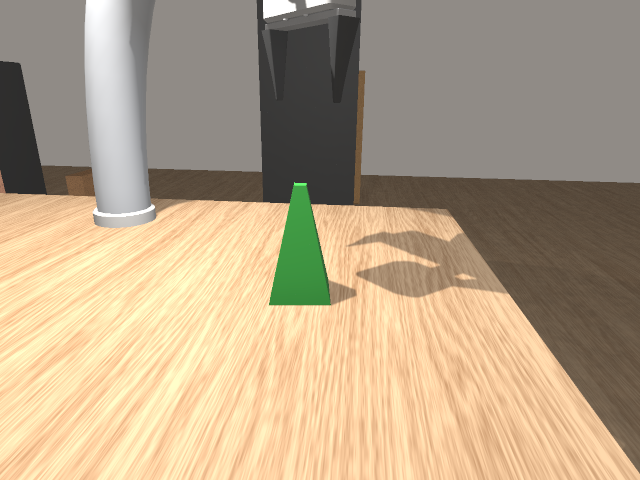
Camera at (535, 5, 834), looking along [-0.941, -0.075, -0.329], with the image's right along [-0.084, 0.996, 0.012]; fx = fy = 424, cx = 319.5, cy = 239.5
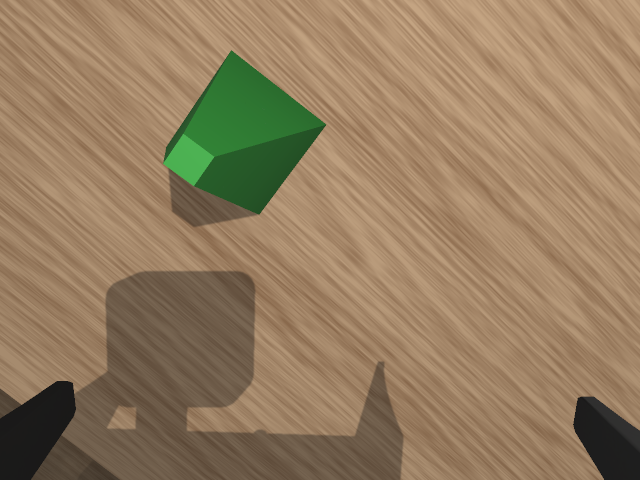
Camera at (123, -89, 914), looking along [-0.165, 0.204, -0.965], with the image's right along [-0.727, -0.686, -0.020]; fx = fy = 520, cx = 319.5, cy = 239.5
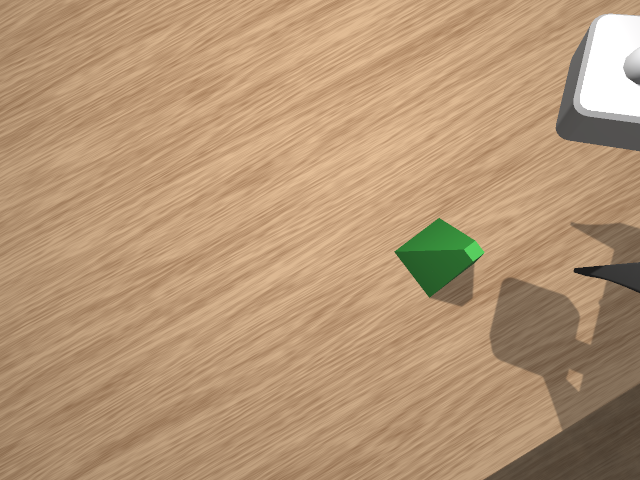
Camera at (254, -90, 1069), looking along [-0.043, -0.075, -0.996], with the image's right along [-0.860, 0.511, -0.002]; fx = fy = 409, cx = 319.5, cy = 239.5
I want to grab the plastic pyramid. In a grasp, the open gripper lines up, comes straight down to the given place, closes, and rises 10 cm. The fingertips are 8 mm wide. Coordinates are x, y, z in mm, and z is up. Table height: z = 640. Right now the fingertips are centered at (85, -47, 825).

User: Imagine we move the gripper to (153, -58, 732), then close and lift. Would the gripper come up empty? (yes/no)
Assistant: yes

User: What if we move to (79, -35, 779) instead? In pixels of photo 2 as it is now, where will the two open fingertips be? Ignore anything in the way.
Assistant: (144, 345) and (481, 355)

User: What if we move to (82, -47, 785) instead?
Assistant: (154, 321) and (514, 331)

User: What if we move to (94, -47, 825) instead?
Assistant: (38, 368) and (545, 383)

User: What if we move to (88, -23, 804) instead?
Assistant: (47, 403) and (448, 415)

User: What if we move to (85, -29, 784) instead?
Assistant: (107, 355) and (454, 365)
